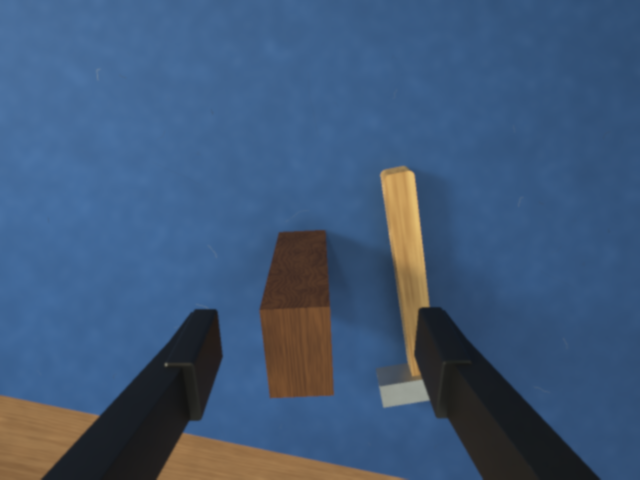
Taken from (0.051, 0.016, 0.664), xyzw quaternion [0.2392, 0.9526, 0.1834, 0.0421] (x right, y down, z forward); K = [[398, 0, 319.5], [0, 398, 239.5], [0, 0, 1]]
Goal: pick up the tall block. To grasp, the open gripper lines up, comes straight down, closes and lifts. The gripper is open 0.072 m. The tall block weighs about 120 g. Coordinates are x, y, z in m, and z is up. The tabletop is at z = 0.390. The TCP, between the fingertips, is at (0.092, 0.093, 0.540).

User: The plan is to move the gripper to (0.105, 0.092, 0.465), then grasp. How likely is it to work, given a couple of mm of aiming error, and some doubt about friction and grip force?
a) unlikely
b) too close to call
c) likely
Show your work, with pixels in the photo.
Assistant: Open fingertips: (229, 261) and (360, 260)
Their height above the table: 0.075 m
Way in: clear.
The fingers overlap it by 0.033 m from their tips.
They only catch its edge, so the first finger pushes it aside.
Answer: a

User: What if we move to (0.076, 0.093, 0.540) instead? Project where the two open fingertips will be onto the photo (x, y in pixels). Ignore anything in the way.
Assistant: (257, 316) and (455, 314)

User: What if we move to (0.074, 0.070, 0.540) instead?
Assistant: (228, 263) and (438, 261)

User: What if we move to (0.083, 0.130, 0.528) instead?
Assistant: (293, 373) and (462, 371)

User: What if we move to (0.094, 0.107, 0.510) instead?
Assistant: (248, 320) and (408, 319)

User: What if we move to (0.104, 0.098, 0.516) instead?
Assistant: (215, 320) and (381, 319)

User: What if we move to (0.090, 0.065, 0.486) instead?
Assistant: (217, 221) and (370, 220)

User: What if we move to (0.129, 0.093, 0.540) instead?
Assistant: (138, 372) and (326, 371)
